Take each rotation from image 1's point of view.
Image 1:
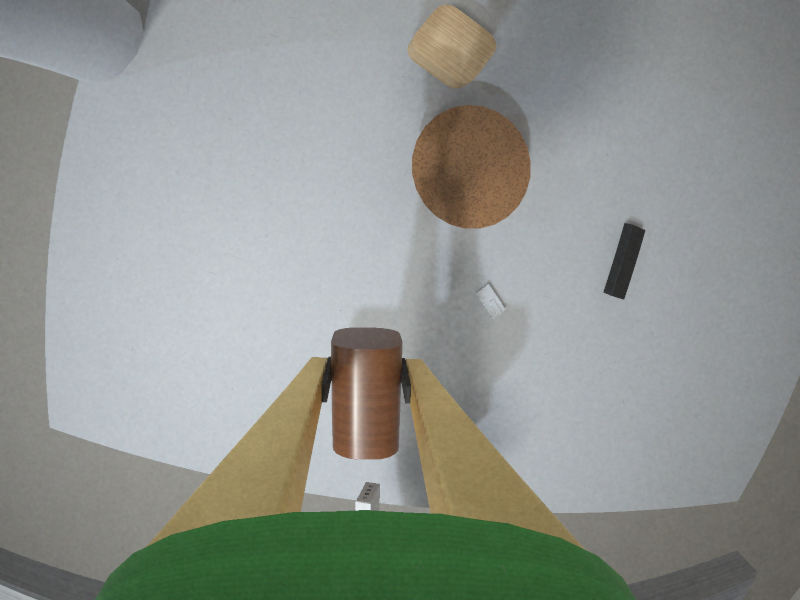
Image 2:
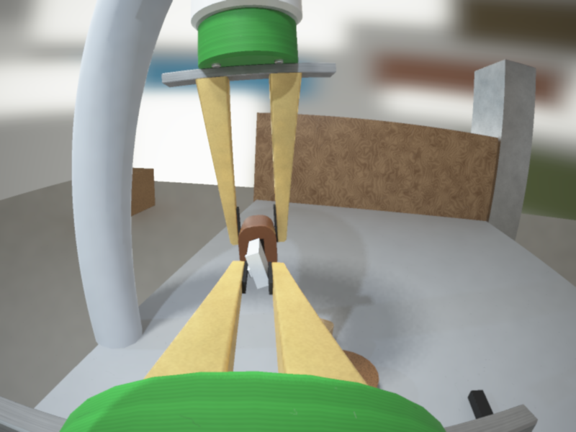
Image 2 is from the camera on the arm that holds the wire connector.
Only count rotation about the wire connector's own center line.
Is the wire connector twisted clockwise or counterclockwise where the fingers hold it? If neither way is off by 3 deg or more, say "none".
clockwise
